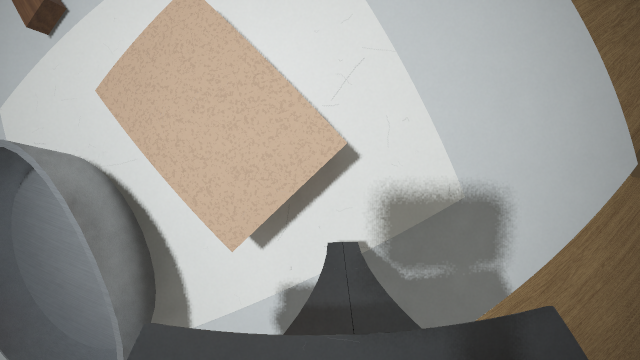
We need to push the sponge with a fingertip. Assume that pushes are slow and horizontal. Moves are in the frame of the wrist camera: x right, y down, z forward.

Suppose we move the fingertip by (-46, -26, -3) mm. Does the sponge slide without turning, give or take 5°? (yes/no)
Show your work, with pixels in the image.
The push goes from (342, 246) to (238, 189).
In the image, it goes mostly left.
The center of mass is at (213, 113).
The push's line passes below the center of mass.
Pushing left, below the center of mass, turns it clockwise.
Answer: no
